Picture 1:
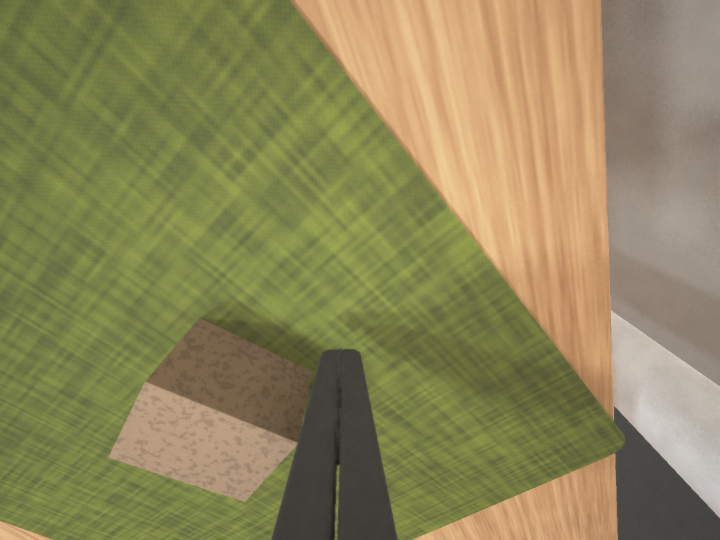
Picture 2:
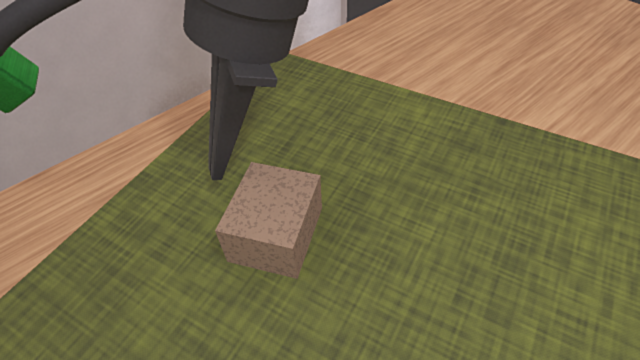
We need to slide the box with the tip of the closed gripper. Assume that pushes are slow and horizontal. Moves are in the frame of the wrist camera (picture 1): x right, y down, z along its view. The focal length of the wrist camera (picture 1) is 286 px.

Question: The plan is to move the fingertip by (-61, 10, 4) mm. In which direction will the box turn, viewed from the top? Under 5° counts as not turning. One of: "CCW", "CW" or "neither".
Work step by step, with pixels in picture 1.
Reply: The push goes from (341, 352) to (205, 371).
In picture 1, it goes mostly left.
The center of mass is at (222, 409).
The push's line passes above the center of mass.
Pushing left, above the center of mass, turns it counterclockwise.
Answer: CCW

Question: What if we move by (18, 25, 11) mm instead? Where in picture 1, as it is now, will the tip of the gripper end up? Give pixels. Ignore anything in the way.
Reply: (381, 399)
